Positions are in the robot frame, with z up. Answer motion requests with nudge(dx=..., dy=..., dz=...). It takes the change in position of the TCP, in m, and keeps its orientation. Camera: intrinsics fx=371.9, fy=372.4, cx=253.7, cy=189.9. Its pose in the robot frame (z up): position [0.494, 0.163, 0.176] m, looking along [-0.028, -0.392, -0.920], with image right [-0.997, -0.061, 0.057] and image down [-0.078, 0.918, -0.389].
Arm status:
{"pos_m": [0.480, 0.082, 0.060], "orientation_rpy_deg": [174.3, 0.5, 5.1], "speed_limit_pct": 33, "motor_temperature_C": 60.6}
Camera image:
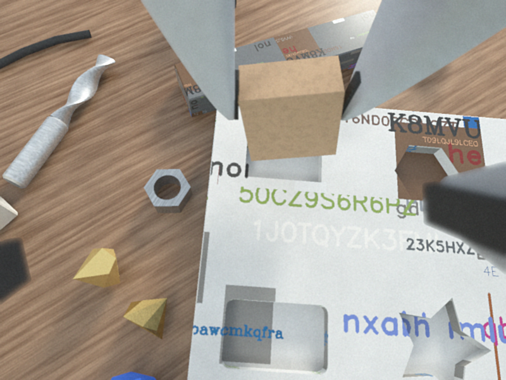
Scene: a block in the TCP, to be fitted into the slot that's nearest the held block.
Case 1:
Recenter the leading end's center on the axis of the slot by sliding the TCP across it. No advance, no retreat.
nudge(dx=0.001, dy=0.001, dz=0.000)
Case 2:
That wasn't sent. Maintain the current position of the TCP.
nudge(dx=0.000, dy=0.000, dz=0.000)
